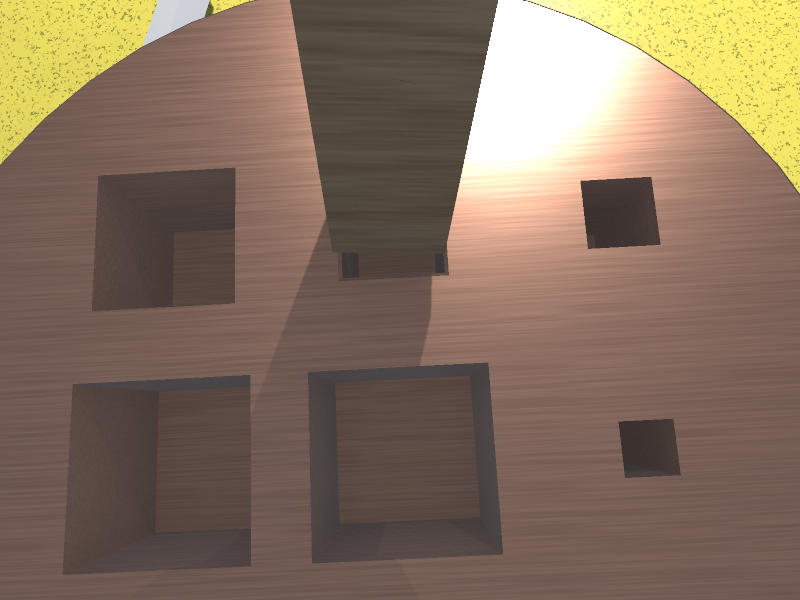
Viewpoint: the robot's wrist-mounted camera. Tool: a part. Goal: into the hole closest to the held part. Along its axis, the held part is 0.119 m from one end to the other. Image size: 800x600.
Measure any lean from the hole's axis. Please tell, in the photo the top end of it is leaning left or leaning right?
right
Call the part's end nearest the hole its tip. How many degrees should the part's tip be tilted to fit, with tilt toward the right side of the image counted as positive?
5°
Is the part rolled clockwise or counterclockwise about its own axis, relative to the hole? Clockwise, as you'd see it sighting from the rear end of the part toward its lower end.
clockwise
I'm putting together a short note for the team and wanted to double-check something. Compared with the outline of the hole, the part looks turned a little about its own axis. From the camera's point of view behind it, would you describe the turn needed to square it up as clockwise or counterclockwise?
Counterclockwise
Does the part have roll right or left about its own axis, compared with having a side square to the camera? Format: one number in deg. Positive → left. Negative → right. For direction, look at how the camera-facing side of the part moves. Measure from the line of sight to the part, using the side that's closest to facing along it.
-1
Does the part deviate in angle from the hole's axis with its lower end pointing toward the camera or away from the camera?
toward
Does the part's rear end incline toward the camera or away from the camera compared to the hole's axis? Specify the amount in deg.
11 degrees away
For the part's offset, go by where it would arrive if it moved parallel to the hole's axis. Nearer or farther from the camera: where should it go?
nearer
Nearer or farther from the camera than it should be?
farther
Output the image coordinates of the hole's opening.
(391,225)
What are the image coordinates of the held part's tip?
(388,204)
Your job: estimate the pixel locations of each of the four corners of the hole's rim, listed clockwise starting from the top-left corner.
(338,180), (438,174), (445,271), (342,277)
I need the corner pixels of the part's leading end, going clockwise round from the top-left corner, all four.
(336,158), (441,160), (444,253), (332,252)
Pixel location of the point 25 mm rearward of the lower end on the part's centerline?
(390,143)
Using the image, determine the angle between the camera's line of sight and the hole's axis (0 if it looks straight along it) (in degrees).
18
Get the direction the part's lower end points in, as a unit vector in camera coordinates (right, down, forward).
[-0.03, 0.38, 0.92]
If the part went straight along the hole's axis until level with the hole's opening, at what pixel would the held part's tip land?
(391,220)
